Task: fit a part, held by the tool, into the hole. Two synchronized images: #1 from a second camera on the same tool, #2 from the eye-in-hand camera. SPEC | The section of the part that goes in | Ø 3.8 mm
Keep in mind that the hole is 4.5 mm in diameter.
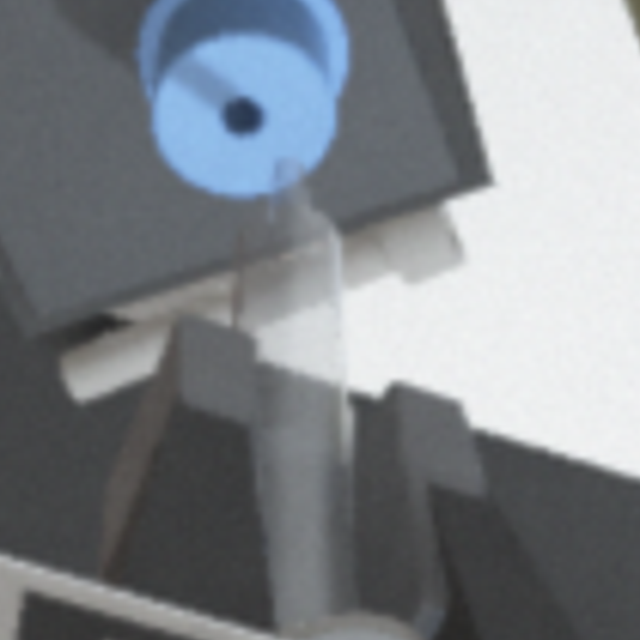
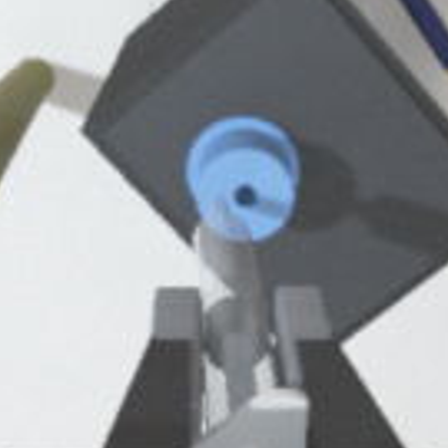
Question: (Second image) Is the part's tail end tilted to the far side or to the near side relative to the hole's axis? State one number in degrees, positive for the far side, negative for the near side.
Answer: 2
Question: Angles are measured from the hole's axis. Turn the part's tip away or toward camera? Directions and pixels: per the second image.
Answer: away
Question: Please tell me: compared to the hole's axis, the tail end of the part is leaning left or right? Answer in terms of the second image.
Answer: right
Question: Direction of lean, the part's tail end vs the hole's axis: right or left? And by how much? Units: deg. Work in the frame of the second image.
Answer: right, 2 deg
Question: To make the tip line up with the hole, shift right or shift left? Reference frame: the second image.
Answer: right
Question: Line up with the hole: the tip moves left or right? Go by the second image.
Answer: right
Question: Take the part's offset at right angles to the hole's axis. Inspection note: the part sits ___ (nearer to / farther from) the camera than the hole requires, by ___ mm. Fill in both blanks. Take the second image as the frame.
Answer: Nearer to, 1.4 mm
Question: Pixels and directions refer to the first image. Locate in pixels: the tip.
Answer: x=289, y=169
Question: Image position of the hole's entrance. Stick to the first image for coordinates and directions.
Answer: x=243, y=117
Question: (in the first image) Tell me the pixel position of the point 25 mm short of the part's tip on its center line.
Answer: x=288, y=296
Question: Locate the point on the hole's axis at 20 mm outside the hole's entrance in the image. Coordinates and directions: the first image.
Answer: x=243, y=216
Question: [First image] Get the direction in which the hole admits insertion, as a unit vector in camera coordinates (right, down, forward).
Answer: [0.01, -0.42, 0.91]
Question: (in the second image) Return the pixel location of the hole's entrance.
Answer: x=245, y=196
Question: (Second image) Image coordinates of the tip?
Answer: x=217, y=201
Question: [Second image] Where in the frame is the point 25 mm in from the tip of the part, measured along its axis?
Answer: x=225, y=260
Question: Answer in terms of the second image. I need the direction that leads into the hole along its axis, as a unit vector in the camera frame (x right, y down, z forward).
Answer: [0.01, -0.27, 0.96]
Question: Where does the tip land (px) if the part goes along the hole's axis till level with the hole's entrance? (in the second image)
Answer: x=217, y=190
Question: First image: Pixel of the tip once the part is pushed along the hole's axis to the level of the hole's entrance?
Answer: x=287, y=142
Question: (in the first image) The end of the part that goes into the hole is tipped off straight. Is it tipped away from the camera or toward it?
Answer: away
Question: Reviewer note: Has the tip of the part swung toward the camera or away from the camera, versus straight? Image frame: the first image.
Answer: The tip has swung 3° away from the camera.
